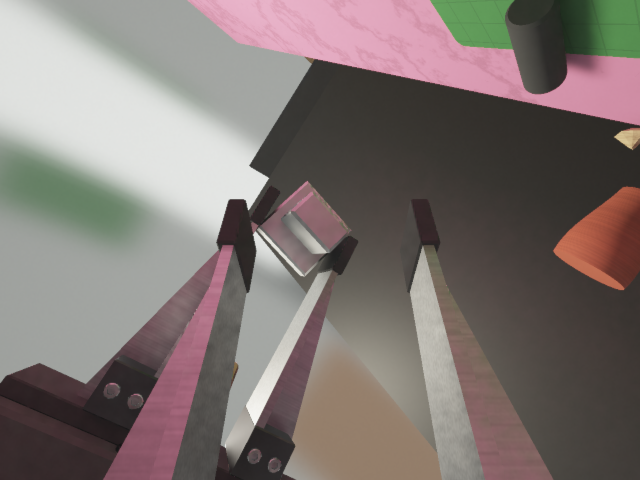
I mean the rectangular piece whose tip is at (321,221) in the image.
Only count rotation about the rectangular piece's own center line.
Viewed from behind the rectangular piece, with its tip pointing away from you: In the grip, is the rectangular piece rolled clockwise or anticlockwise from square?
anticlockwise

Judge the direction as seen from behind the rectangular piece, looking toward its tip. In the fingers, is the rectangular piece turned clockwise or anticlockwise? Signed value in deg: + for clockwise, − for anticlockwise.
-16

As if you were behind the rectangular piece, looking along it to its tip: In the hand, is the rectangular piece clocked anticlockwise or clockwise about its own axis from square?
anticlockwise
